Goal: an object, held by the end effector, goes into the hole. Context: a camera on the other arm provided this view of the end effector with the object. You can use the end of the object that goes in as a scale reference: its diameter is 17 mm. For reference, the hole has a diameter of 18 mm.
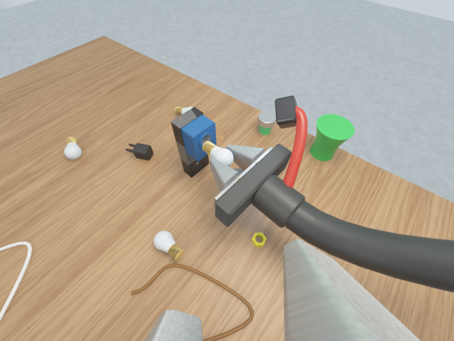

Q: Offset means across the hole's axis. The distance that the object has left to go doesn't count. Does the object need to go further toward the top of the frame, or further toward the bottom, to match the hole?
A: Further toward the top

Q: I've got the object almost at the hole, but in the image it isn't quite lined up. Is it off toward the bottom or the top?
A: bottom

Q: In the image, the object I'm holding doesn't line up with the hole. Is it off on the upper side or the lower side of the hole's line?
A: lower
